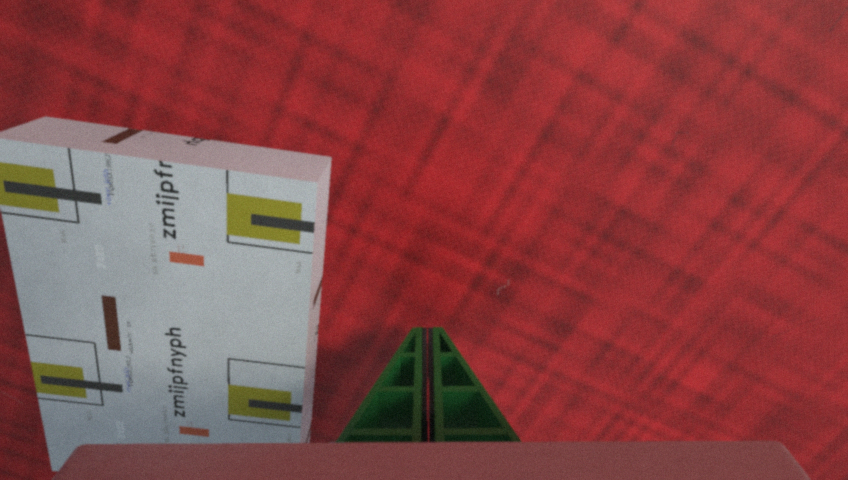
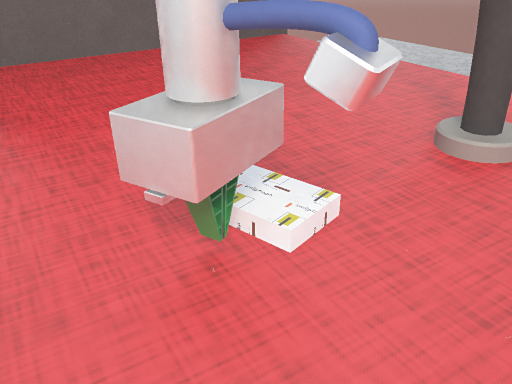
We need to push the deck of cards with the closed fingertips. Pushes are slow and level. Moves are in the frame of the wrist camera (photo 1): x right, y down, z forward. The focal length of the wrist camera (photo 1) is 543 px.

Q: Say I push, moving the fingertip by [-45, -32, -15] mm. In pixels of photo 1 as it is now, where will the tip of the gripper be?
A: [236, 229]

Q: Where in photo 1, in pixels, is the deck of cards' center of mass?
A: [182, 324]

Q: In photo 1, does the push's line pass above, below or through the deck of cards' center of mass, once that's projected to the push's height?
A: Above it

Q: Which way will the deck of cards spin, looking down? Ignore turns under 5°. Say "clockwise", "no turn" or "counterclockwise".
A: counterclockwise
